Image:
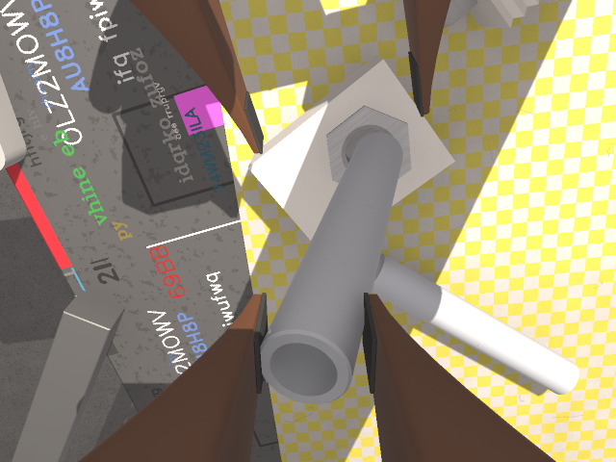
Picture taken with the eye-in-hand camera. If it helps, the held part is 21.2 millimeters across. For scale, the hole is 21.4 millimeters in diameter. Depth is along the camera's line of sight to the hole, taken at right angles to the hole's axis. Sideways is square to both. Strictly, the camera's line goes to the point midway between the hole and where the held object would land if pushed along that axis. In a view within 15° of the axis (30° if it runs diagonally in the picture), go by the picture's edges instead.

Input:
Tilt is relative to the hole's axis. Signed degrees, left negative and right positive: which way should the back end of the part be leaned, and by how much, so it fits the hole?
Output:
+15°
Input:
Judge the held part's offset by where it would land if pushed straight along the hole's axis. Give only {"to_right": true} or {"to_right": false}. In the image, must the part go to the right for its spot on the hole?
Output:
{"to_right": false}
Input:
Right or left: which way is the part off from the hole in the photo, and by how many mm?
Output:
Right, 3.3 mm
